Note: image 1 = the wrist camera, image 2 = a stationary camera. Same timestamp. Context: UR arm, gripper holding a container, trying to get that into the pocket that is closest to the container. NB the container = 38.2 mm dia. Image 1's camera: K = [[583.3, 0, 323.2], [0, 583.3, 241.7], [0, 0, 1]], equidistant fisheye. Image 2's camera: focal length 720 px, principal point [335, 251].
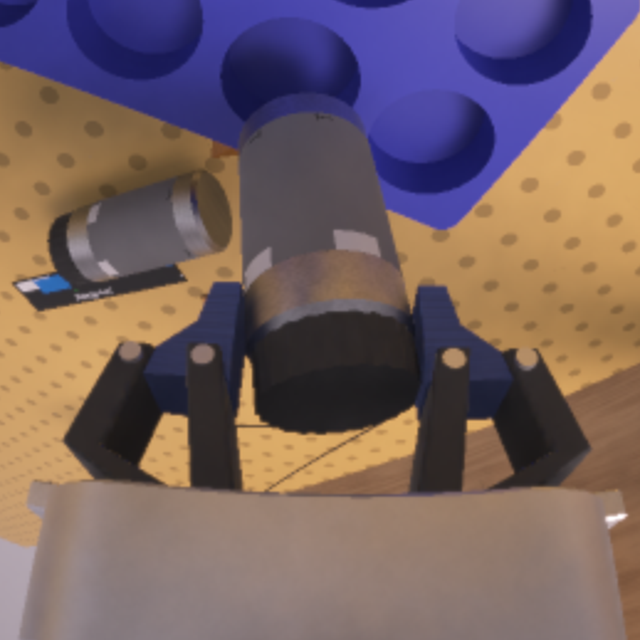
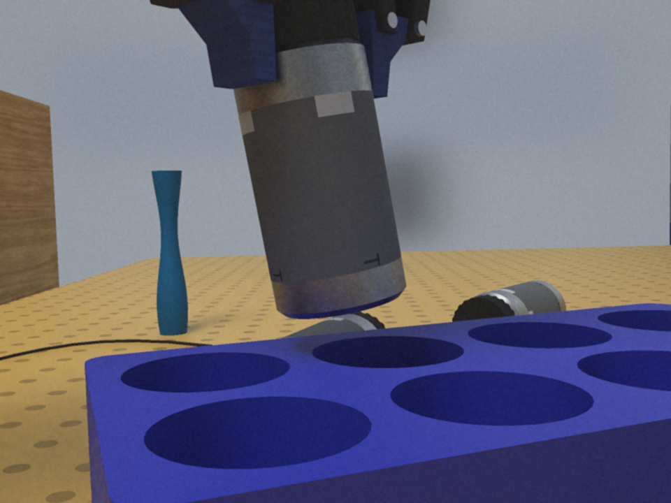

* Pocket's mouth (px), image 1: [290, 81]
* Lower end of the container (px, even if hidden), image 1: [302, 140]
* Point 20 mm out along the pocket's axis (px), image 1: [285, 116]
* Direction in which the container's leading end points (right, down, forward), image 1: [-0.12, -0.77, 0.63]
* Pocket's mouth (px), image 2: [387, 350]
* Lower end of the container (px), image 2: [342, 303]
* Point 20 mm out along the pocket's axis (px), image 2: [386, 280]
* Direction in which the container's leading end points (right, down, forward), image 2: [0.18, 0.98, 0.11]
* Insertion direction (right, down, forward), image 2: [0.03, 1.00, 0.07]
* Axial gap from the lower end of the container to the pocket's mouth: 13.0 mm
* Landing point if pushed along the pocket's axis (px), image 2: [343, 347]
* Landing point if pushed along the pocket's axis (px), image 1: [304, 116]

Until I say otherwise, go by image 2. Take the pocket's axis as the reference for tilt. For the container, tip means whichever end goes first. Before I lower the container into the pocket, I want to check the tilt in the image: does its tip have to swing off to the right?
No

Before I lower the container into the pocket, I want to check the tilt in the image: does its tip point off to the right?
Yes

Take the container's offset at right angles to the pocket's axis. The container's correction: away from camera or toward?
Toward the camera.

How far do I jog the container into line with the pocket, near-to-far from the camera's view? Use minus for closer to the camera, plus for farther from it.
-5.3 mm

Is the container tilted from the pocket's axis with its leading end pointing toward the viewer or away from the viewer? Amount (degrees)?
Away, 3°

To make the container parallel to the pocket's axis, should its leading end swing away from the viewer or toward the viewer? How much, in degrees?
Toward, 3°

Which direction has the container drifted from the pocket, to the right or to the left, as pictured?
It has drifted to the left.

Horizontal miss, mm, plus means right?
-12.6 mm

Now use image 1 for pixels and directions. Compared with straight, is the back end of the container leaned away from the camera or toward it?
Away from the camera

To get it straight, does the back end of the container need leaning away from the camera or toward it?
Toward the camera
